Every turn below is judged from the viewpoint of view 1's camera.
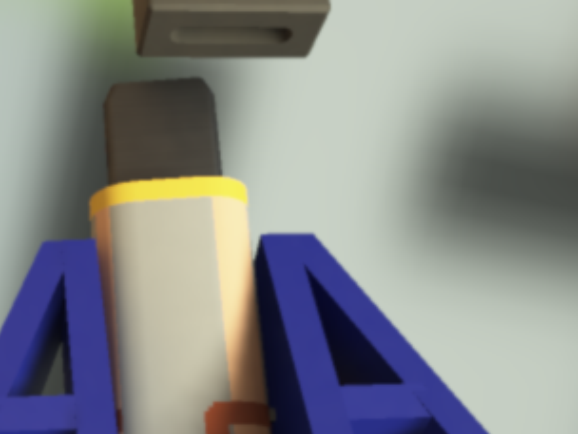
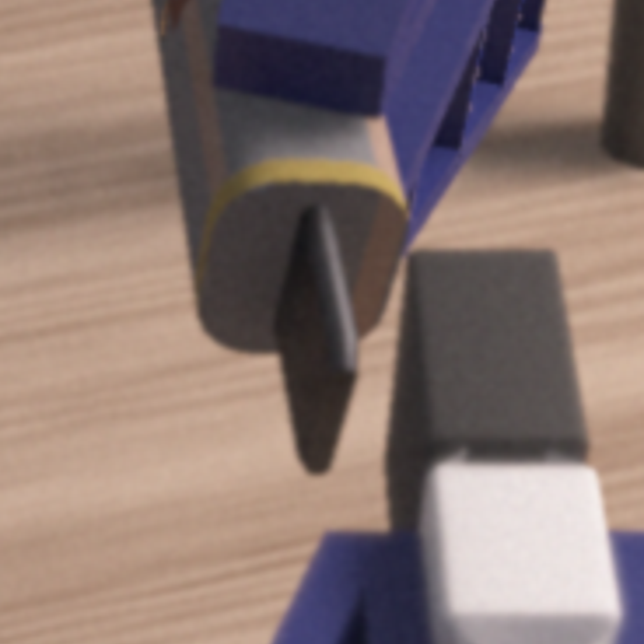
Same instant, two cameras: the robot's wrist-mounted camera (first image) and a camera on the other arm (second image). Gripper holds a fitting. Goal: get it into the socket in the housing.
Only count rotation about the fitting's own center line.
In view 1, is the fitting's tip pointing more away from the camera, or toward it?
away

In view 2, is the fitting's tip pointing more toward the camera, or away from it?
toward

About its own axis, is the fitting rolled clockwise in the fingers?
no

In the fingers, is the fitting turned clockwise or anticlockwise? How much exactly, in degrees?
anticlockwise, 6 degrees
